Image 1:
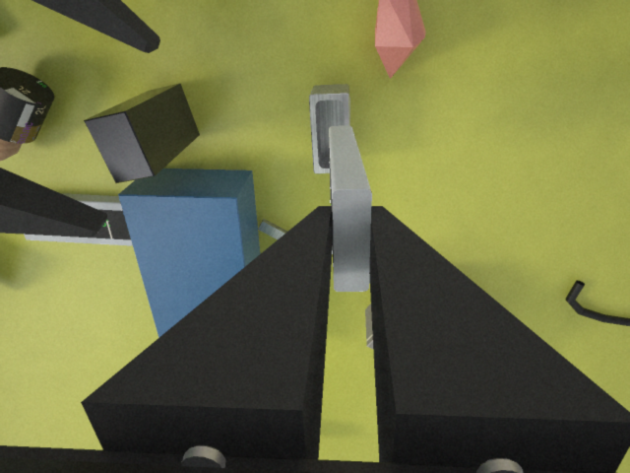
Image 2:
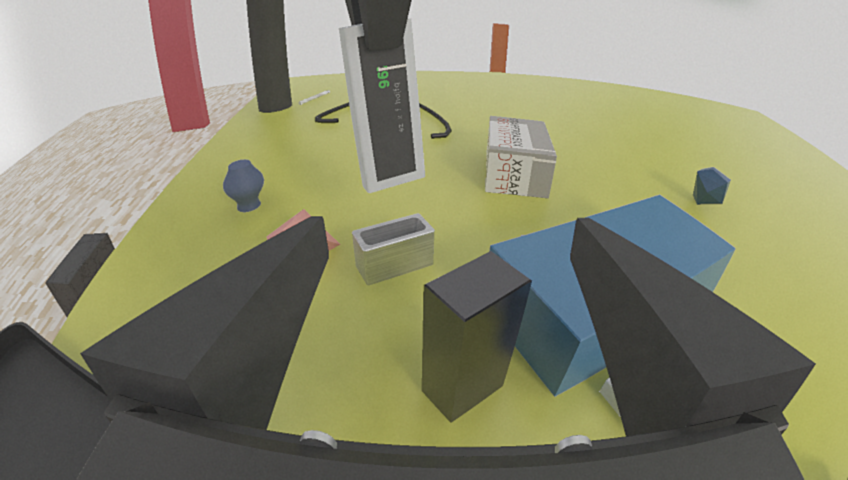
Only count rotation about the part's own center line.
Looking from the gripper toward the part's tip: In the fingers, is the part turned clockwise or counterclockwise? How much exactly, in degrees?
0.1° counterclockwise
